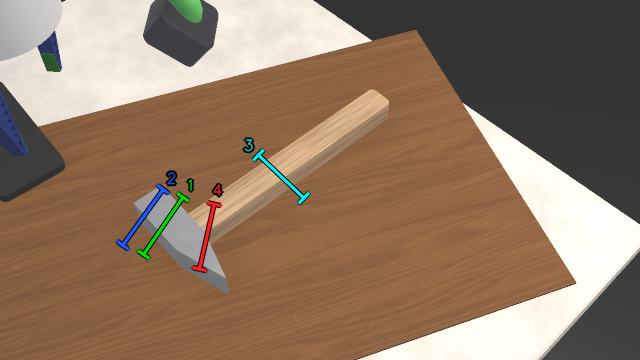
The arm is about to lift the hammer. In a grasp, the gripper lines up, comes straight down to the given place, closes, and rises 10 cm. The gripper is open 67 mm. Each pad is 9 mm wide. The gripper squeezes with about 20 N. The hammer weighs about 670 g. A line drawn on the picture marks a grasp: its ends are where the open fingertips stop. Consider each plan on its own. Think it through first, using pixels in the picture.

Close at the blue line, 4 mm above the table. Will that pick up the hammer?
Open fingertips: (122, 245) and (163, 189)
Way in: clear.
The fingers overlap it by 25 mm from their tips.
They meet a corner or a slope.
That's too steep for friction to hold.
Answer: No.

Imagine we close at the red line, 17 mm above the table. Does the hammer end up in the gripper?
Open fingertips: (199, 269) and (214, 204)
Way in: a finger hits the hammer at (202, 262).
Answer: No.
